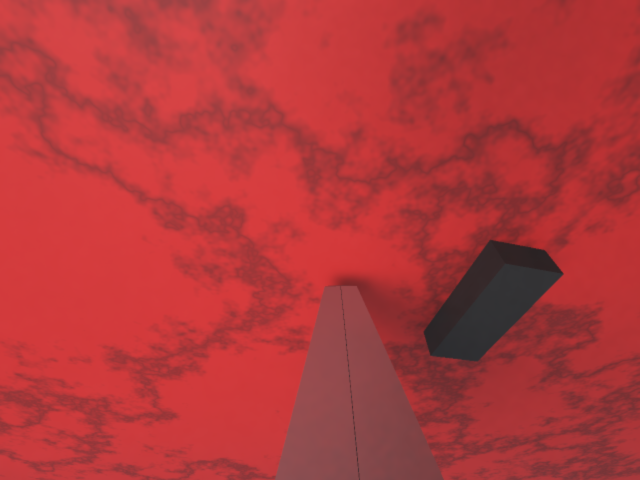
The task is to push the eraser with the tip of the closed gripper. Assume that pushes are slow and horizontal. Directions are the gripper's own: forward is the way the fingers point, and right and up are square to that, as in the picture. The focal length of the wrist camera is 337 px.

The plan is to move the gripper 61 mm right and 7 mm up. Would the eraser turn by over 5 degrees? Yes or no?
Yes
